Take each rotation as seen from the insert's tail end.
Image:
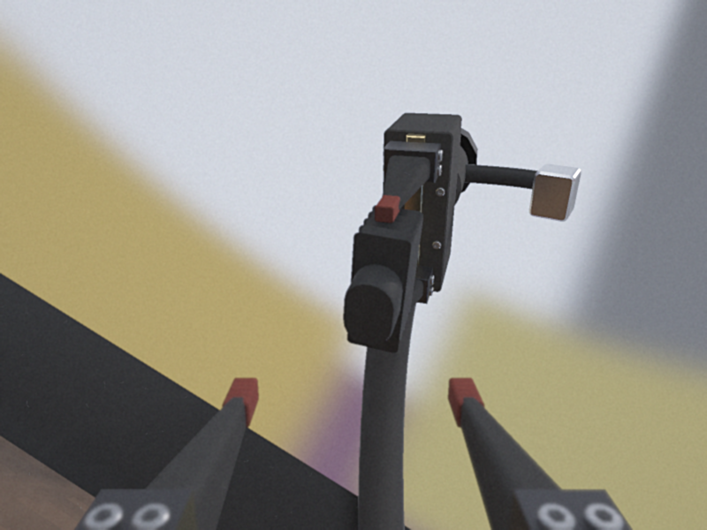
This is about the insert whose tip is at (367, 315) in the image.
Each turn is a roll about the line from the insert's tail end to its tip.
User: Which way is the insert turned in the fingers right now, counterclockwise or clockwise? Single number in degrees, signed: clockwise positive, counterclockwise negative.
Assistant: -5
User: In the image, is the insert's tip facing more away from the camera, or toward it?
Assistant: toward
